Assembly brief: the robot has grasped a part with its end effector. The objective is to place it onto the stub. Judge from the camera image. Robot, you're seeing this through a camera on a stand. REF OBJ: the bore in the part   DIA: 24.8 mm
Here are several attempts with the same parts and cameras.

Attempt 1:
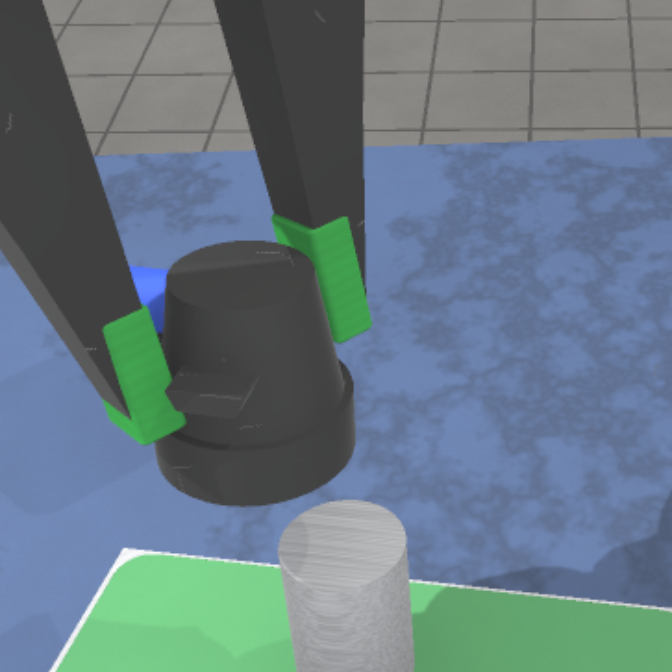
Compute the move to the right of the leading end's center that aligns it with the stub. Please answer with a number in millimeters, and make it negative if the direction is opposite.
13.0
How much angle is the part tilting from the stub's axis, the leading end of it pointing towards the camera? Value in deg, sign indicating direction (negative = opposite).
1.6
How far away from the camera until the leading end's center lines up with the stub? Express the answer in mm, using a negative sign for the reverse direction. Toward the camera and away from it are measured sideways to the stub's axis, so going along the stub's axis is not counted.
-4.8
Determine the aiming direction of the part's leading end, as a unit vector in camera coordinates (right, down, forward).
[-0.04, 0.85, 0.53]

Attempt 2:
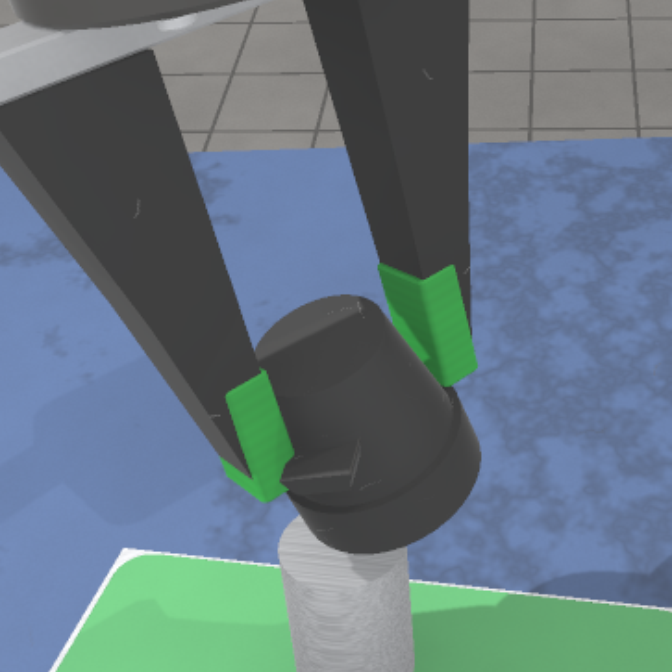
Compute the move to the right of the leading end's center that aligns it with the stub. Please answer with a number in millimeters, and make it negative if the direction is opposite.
-10.4
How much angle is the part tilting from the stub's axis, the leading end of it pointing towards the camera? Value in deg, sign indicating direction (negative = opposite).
-5.4
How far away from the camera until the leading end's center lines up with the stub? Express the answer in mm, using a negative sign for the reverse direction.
-1.4
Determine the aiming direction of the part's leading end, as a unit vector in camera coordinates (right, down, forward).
[0.29, 0.71, 0.65]

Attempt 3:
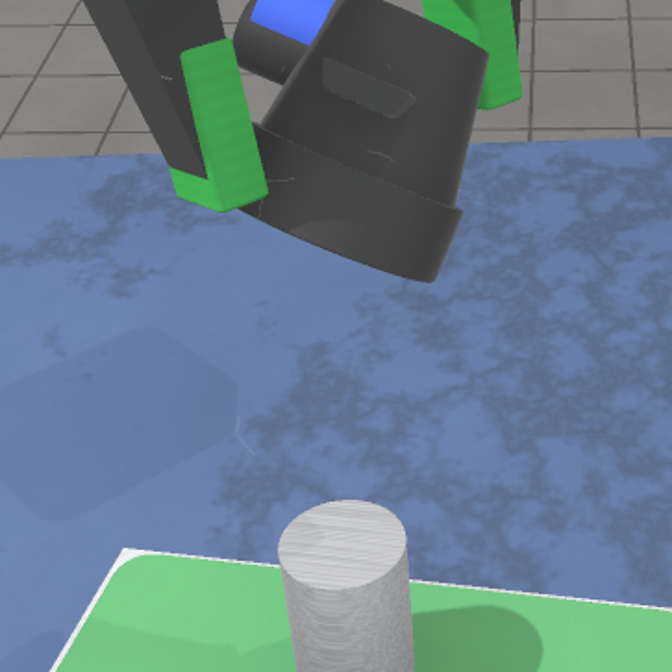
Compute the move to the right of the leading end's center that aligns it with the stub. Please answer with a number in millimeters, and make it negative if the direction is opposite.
-3.3
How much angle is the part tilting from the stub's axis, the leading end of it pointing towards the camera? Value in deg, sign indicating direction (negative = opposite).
22.3
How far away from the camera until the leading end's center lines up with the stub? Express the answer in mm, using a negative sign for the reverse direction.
5.4
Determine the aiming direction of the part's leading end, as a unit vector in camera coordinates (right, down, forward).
[-0.39, 0.91, 0.12]

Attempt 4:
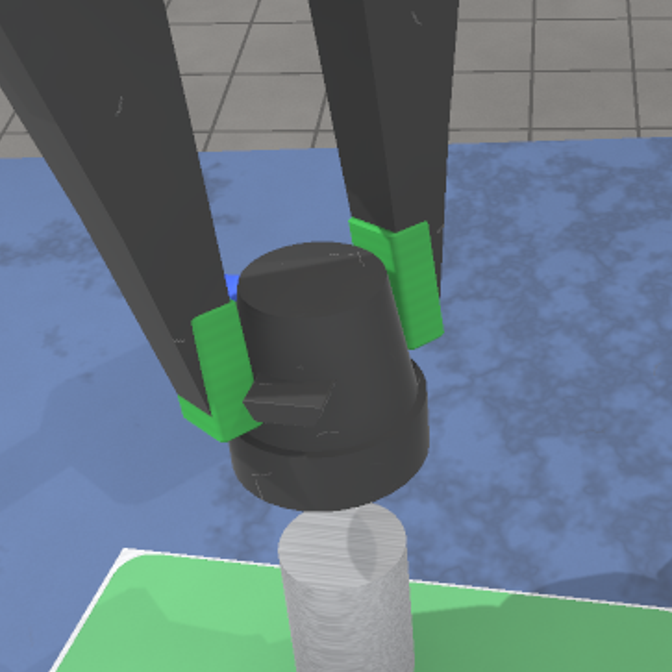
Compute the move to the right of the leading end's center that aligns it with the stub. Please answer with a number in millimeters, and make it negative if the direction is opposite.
0.0
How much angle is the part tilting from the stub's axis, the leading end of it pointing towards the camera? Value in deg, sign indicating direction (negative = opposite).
0.0
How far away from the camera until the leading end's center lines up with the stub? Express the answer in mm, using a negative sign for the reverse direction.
0.0
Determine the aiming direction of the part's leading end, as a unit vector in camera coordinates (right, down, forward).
[0.00, 0.83, 0.56]
